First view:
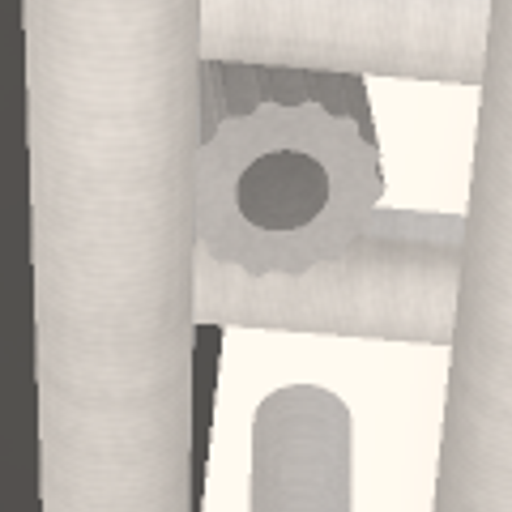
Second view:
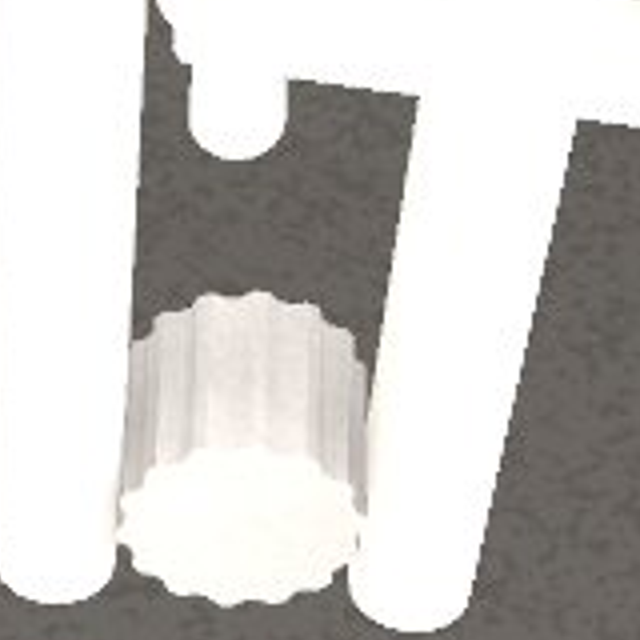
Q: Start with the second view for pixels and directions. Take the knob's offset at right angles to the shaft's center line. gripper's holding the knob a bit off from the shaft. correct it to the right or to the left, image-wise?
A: to the left
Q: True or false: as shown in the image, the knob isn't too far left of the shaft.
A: True
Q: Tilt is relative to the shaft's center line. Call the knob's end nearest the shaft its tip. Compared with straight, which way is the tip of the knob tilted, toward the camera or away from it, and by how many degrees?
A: Toward the camera, 7.1°
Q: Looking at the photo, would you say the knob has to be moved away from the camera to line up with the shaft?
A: No
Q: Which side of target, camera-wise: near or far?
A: Far.
